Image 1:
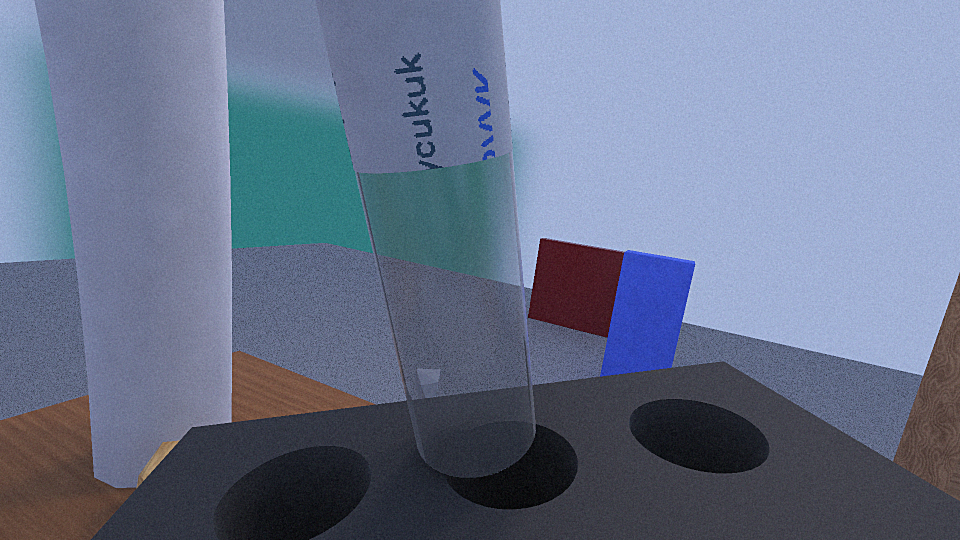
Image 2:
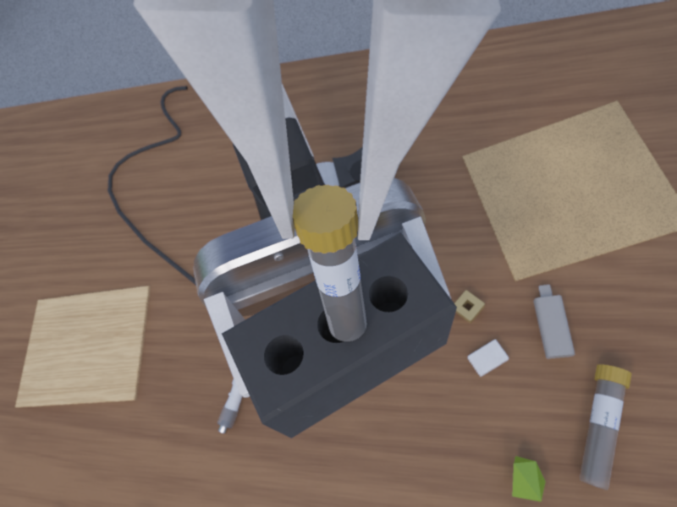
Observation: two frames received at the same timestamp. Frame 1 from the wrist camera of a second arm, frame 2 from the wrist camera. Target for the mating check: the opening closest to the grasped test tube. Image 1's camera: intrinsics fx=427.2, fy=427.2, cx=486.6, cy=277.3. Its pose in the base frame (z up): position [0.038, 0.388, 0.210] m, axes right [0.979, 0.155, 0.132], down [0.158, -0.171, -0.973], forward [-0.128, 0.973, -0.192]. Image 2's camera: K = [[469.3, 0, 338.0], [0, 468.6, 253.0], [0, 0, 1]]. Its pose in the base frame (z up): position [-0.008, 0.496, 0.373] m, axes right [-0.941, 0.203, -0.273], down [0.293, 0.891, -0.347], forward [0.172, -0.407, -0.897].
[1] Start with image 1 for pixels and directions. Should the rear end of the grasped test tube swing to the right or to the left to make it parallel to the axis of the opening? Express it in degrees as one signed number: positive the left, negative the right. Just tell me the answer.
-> -4
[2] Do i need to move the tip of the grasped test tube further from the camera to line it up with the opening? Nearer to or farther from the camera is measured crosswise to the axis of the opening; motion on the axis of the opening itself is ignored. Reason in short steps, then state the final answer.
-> Image 1: tip at (476, 434), opening at (509, 458)
Image 2: tip at (348, 325), opening at (336, 323)
Let g be the gap along the axis, d the offset away from image 1's camera, and s the offset to the right in image 1
s ≈ -4.2 mm
In image 1 it looks 3.2 mm out along the axis: 0.8 g + 0.59 d + 0.03 s = 3.2
In image 2 it looks -2.5 mm out along the axis: 0.34 g - 0.94 d - 0.01 s = -2.5
Solving: g = 1.7 mm, d = 3.3 mm
Final answer: no
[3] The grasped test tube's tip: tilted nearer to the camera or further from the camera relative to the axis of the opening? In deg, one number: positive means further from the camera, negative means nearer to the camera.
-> 9
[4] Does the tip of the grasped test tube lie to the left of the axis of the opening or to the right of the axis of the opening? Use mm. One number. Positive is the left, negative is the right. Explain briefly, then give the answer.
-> Tip at (476, 434), opening at (509, 458)
Gap along the axis ≈ 1.7 mm
Pushed straight in, it lands at (477, 444)
Its miss has a component of 31.4 px to the left
Scale that way ≈ 7.38 px/mm
Offset = 31.4 / 7.38 = 4.3 mm
Final answer: 4.3
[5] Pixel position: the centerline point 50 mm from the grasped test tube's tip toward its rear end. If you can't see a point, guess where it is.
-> (412, 18)
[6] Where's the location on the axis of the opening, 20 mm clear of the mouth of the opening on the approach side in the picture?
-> (503, 314)
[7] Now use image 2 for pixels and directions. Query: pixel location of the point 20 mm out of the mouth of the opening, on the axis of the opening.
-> (330, 307)
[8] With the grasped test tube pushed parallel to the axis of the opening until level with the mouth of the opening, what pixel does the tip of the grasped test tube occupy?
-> (348, 326)
